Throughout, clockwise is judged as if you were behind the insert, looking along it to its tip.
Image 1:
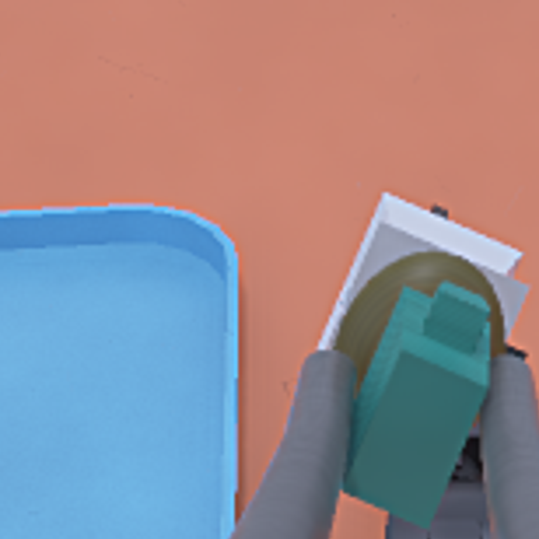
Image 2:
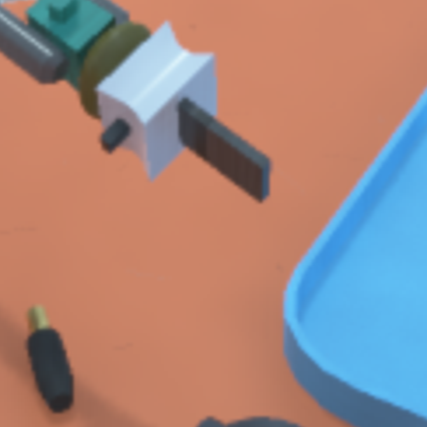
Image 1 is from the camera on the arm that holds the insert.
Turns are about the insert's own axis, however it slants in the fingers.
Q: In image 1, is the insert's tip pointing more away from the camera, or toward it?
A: Away
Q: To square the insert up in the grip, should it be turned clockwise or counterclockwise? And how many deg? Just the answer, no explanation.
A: Counterclockwise, 21 degrees
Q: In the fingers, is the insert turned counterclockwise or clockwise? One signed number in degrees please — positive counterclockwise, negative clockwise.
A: -21
